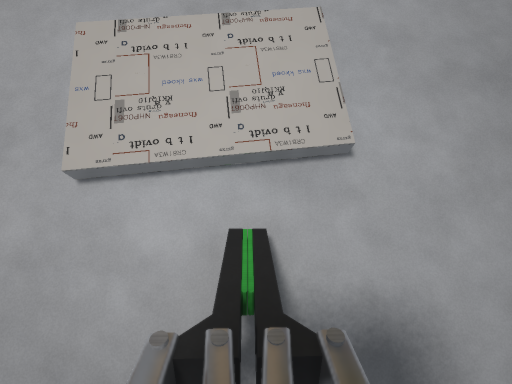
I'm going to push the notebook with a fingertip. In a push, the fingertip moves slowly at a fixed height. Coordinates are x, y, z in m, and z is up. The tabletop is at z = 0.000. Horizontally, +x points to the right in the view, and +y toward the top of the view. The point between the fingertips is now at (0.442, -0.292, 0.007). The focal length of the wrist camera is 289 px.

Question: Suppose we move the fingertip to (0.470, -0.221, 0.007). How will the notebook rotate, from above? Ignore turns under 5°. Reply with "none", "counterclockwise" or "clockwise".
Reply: counterclockwise
